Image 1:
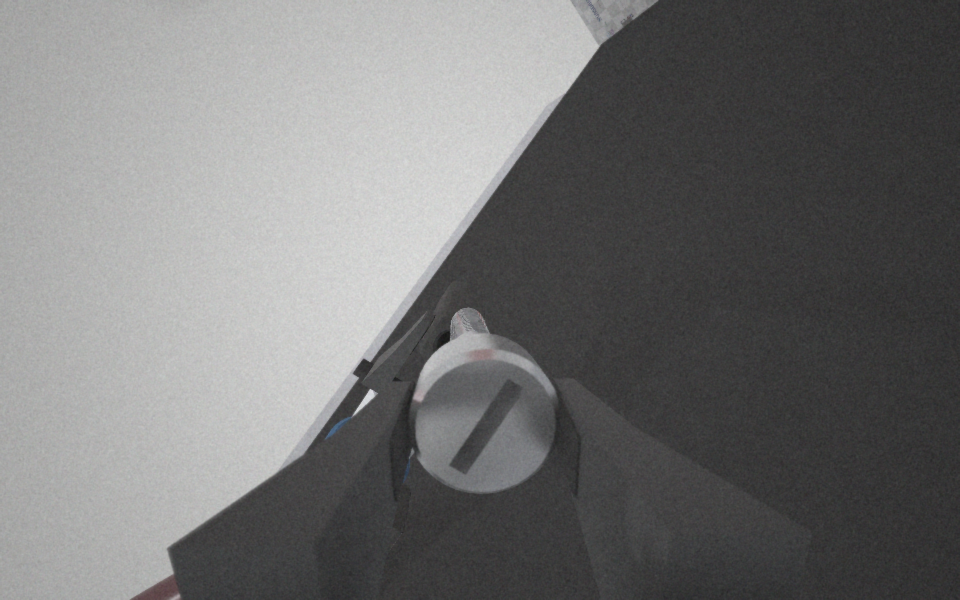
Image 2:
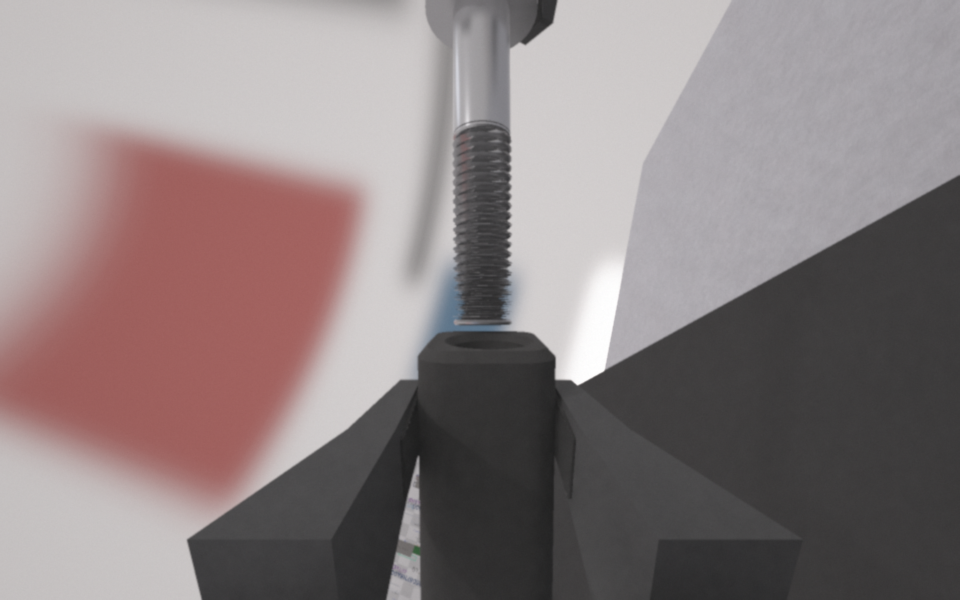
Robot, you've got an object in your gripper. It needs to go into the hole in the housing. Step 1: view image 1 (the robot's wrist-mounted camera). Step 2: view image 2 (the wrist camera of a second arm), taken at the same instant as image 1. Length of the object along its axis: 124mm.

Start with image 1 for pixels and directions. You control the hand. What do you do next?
Swing the object's rear end 2.5° to the left and 5.6° further from the camera, pivoting on its leading end. Shift the object 7 mm to the left and 17 mm further from the camera. Then push it straight in.
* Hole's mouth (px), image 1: (453, 348)
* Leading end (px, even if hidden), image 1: (467, 323)
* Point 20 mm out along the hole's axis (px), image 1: (451, 361)
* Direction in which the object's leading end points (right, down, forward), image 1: [-0.07, -0.14, 0.99]
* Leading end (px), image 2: (482, 324)
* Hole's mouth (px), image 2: (488, 340)
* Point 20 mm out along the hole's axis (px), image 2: (489, 267)
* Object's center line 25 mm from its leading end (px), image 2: (482, 249)
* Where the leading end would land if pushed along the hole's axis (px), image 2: (482, 330)
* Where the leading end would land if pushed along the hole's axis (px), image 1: (467, 322)
